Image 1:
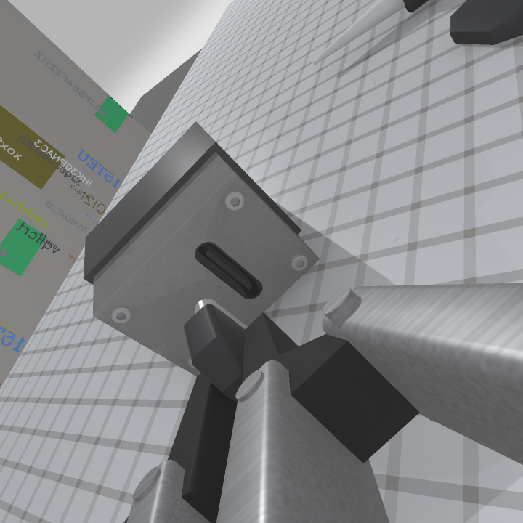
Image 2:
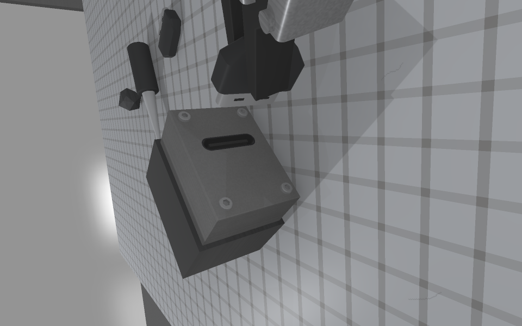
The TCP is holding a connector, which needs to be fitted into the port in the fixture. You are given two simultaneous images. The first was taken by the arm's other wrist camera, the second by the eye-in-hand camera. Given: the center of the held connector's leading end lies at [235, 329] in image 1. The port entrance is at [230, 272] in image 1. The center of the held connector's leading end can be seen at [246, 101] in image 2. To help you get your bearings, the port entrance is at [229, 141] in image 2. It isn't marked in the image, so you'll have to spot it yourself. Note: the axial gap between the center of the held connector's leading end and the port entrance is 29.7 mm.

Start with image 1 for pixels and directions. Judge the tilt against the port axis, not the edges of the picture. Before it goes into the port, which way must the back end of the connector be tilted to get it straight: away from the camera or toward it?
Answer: The back end must be tilted 2.0° away from the camera.

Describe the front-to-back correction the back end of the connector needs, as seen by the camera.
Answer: Leaning away from the camera
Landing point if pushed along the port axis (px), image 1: [209, 271]
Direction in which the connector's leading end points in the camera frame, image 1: [-0.29, -0.44, 0.85]

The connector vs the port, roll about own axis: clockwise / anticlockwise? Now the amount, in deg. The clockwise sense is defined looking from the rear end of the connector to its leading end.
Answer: 0.6° clockwise
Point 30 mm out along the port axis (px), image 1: [260, 329]
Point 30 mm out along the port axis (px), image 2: [253, 93]
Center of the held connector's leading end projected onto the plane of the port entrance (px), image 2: [222, 149]

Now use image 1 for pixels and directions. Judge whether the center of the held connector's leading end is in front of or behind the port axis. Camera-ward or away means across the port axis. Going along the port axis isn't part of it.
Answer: In front

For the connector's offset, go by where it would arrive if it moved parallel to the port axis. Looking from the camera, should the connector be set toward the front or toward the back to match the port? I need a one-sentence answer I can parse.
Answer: It should be set toward the back.

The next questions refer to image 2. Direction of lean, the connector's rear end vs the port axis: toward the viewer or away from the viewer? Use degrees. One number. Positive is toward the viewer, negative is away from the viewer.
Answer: 1.5

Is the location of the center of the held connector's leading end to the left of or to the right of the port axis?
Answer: Left

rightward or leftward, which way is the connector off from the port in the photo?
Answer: leftward
